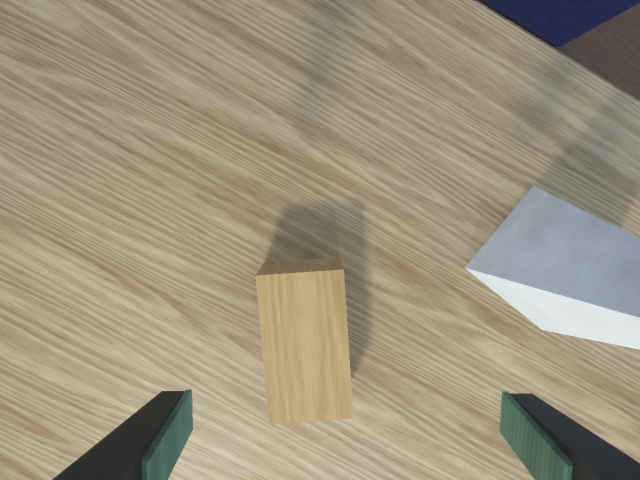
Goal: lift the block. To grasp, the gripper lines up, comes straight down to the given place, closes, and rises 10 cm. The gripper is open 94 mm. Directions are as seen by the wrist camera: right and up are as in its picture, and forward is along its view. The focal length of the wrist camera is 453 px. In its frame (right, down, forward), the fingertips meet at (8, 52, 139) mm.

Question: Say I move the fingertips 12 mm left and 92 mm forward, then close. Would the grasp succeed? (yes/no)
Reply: yes
